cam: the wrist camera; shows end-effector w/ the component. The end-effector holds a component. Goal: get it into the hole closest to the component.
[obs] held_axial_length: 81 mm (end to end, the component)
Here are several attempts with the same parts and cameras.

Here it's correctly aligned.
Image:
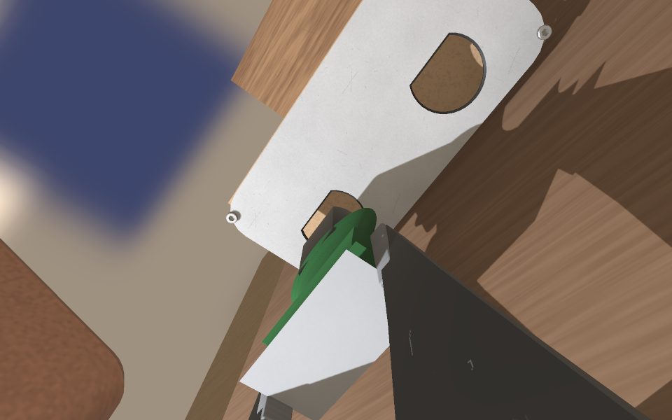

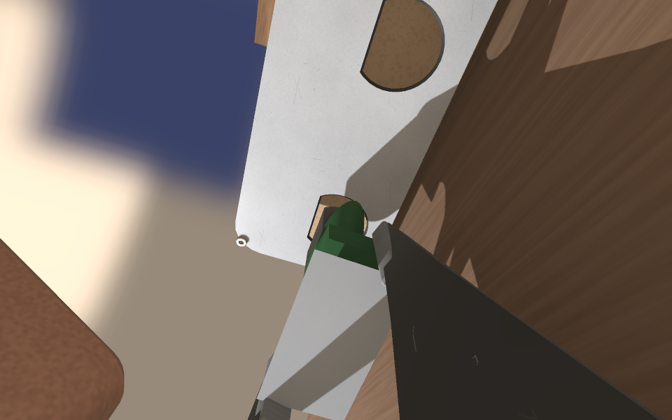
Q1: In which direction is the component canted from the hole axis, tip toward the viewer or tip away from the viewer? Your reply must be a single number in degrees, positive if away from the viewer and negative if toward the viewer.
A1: +14
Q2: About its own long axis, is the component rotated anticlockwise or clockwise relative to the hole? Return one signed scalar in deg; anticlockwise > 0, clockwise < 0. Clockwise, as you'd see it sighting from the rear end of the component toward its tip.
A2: -3
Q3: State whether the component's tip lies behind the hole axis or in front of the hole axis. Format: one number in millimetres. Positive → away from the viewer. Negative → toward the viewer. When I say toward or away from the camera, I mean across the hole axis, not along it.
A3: -2.3
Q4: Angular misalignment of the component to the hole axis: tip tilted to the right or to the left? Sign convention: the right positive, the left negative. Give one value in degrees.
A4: -3
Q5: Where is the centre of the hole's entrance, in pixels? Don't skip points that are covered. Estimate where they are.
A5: [333, 223]
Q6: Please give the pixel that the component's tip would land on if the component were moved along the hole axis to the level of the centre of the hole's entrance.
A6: [335, 220]

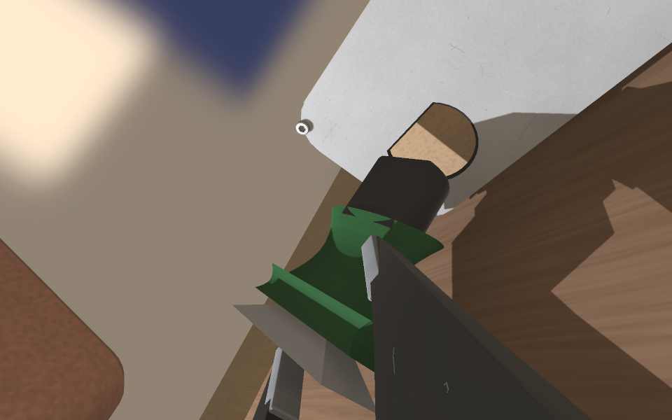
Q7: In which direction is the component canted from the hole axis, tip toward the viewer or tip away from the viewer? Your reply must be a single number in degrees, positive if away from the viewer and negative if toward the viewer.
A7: -29
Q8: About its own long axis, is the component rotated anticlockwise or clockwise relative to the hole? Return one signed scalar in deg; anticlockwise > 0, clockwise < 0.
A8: -28
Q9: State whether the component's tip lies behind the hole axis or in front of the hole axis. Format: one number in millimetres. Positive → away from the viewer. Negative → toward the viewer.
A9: +6.8
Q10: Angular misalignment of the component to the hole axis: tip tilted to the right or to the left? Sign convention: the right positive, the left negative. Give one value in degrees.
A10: +19
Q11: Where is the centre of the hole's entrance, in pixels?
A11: [430, 144]
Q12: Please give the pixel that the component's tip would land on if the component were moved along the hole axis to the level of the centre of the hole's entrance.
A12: [417, 157]

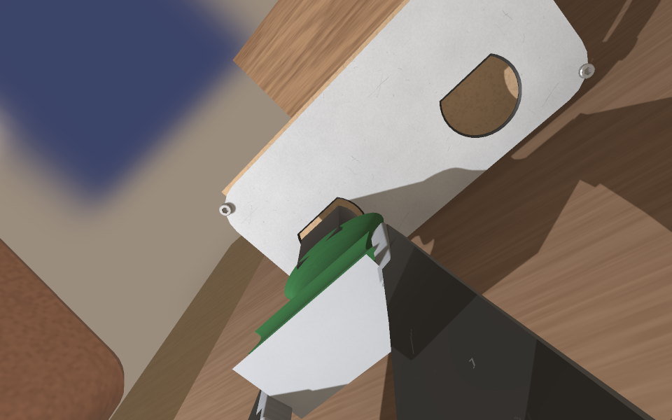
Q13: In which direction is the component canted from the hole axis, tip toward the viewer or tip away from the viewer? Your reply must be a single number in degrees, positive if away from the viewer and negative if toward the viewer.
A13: 0
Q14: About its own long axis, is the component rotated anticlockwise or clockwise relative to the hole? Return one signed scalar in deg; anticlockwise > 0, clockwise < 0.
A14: 0
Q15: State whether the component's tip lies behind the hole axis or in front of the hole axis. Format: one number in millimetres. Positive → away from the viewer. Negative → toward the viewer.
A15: +0.2
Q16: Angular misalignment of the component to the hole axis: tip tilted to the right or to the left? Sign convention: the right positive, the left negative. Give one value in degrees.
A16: 0
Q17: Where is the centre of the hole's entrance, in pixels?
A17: [333, 230]
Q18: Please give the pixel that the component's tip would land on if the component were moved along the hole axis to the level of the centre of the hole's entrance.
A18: [332, 231]

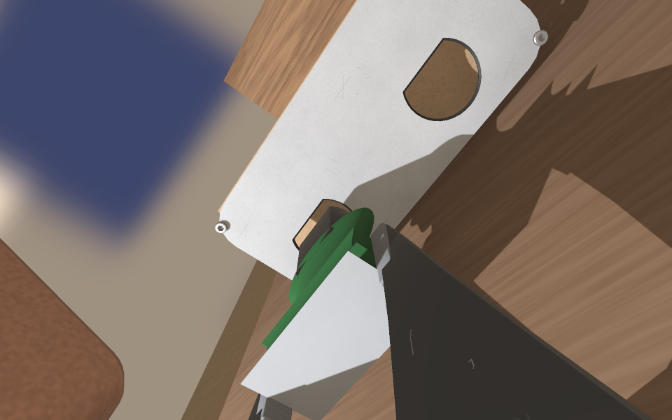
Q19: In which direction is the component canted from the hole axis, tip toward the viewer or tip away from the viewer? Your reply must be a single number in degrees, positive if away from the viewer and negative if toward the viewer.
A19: 0
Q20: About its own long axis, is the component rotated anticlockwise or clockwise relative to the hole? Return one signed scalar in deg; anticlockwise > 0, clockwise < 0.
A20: 0
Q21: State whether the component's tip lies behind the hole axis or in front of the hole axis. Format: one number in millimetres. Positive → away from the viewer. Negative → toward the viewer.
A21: -2.8
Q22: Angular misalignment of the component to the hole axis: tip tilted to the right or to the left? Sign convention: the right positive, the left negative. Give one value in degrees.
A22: -1
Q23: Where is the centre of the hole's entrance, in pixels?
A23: [325, 231]
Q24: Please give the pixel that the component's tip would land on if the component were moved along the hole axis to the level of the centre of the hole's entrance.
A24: [329, 226]

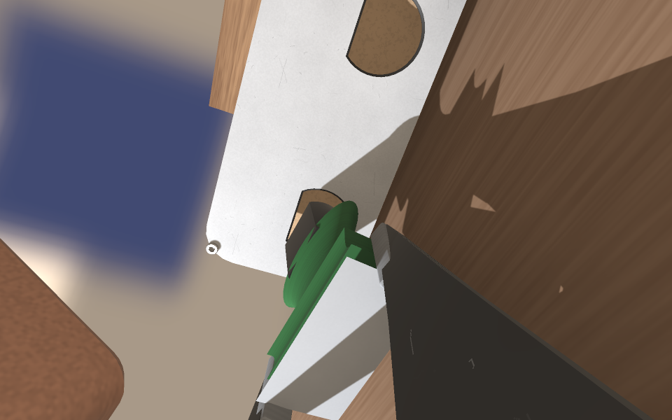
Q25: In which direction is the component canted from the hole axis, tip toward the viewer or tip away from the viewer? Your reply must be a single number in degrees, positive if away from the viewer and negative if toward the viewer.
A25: -2
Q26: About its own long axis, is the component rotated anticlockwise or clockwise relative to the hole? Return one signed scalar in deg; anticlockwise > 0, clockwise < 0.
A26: -11
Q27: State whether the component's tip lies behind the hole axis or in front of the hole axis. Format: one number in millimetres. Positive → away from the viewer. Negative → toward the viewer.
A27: +1.9
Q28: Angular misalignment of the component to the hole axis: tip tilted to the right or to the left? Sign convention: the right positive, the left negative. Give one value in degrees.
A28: -7
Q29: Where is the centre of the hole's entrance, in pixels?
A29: [315, 222]
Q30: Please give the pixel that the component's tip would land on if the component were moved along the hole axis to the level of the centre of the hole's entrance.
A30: [312, 226]

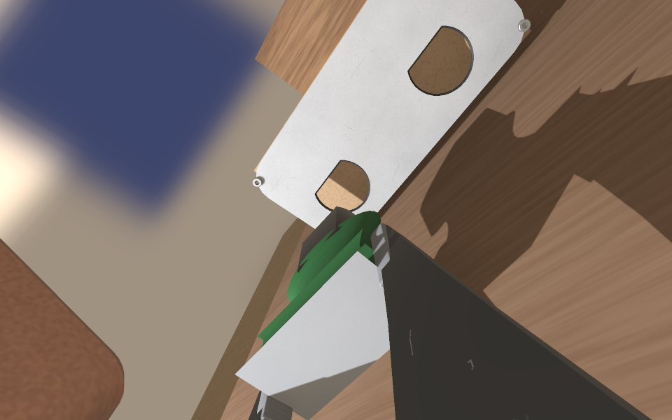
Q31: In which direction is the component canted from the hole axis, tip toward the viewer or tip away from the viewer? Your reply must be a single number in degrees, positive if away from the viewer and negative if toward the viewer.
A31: +3
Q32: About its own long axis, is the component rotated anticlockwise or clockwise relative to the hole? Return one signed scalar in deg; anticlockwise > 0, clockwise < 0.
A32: -5
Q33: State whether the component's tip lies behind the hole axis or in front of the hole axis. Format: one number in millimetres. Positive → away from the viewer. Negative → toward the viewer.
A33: +2.4
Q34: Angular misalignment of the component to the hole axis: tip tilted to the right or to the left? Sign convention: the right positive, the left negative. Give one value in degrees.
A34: -3
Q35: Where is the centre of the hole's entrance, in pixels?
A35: [341, 187]
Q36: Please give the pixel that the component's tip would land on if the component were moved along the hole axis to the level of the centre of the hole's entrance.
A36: [339, 190]

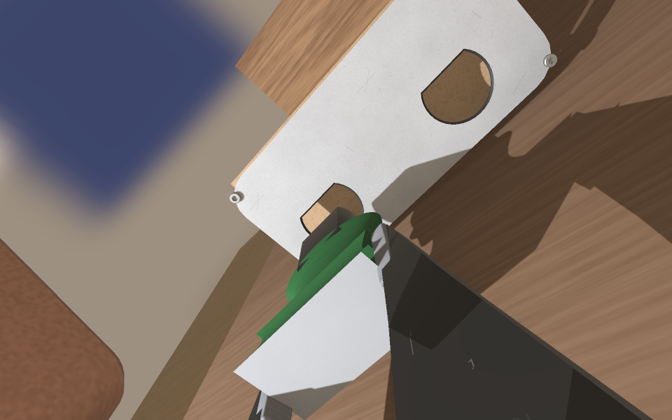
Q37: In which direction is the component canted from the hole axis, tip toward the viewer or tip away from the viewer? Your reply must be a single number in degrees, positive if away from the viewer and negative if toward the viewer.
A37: 0
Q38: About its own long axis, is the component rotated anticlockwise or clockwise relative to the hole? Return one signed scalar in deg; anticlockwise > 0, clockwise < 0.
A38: 0
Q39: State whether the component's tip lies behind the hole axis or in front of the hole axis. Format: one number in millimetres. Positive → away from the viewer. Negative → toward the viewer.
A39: +0.8
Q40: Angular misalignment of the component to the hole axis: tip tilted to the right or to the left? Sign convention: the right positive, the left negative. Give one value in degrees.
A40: 0
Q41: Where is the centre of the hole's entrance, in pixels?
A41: [331, 213]
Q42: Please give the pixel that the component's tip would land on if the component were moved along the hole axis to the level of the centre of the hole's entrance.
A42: [333, 215]
